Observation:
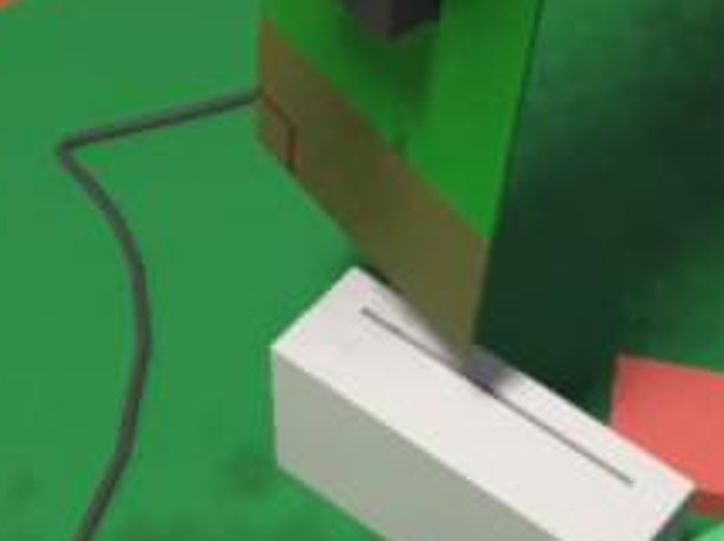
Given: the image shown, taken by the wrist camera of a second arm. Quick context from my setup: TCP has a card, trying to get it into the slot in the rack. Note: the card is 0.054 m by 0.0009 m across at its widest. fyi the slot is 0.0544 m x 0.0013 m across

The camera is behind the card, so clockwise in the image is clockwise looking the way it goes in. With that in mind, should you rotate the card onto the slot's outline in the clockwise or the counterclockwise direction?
Rotate it in the counterclockwise direction.
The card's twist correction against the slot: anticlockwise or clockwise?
The twist correction is anticlockwise.
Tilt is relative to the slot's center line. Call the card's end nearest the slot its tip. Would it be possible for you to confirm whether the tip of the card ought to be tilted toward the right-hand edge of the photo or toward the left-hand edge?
It ought to be tilted toward the right-hand edge.
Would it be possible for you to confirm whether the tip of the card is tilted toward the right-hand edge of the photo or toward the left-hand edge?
It is tilted toward the left-hand edge.
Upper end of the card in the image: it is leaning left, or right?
right
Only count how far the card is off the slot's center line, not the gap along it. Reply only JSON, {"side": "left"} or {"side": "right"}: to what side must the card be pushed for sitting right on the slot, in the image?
{"side": "right"}
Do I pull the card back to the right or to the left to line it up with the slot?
right
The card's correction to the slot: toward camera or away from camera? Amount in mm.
Toward camera, 14.4 mm.
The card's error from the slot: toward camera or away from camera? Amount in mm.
Away from camera, 14.4 mm.
